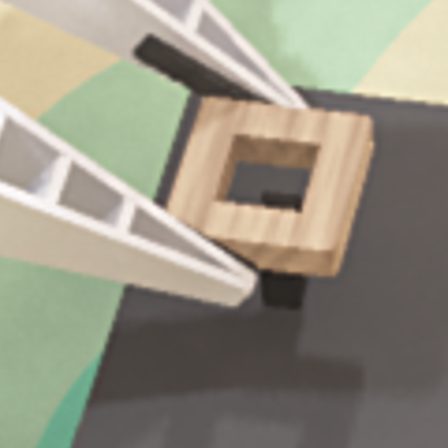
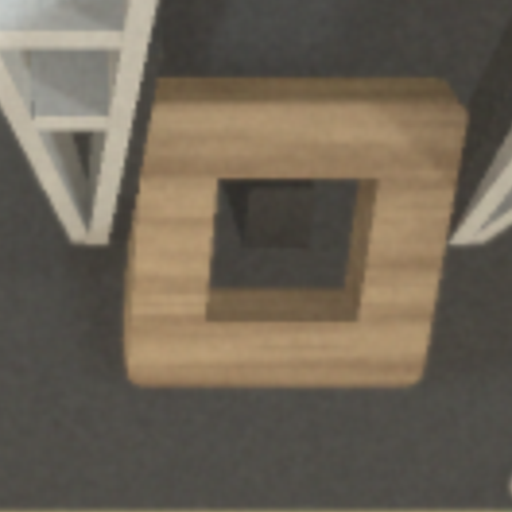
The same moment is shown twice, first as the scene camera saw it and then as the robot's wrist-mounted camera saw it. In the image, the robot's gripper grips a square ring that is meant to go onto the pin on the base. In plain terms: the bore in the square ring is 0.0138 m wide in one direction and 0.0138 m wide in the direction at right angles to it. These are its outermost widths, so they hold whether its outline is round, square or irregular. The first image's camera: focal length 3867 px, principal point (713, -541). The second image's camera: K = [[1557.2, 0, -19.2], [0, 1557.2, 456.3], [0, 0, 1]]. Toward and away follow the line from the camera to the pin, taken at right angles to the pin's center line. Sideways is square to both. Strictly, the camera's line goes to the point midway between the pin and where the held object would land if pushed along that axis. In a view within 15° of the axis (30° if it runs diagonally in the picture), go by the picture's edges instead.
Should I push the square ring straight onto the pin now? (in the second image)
Yes. It's lined up and straight, so slide it straight on.

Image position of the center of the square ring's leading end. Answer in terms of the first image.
(270, 199)

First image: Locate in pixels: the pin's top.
(277, 208)

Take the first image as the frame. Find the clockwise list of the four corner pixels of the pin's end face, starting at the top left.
(263, 190), (301, 195), (292, 225), (254, 220)

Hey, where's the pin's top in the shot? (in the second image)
(279, 219)

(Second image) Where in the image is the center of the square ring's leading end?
(278, 221)

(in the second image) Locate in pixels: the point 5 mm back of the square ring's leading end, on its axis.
(287, 245)

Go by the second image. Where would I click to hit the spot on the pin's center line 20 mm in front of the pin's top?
(318, 319)

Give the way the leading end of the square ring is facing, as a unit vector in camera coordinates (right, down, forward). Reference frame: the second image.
[0.00, -0.54, 0.84]

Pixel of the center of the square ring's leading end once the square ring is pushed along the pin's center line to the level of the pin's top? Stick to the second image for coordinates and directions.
(273, 210)

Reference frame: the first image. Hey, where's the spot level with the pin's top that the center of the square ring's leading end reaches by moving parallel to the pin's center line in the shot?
(271, 210)
